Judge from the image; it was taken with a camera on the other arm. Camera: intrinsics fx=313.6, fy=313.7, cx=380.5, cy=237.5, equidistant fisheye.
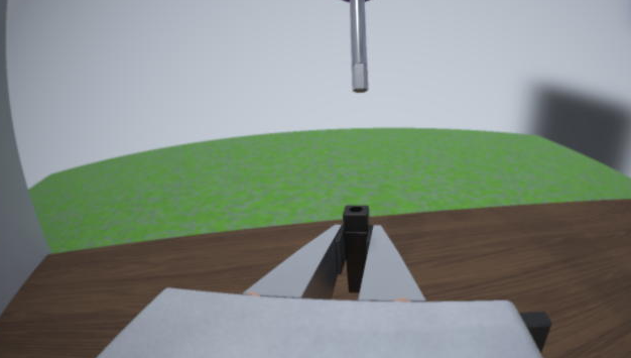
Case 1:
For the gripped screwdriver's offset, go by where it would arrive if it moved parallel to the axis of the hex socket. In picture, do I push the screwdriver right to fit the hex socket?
No
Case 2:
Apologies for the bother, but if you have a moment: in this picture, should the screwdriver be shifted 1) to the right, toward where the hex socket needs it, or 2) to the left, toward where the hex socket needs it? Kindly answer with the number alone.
2
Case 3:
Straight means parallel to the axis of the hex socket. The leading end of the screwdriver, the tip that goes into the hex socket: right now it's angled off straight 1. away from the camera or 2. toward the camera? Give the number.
2
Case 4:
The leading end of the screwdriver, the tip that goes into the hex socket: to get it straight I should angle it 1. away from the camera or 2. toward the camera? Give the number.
1
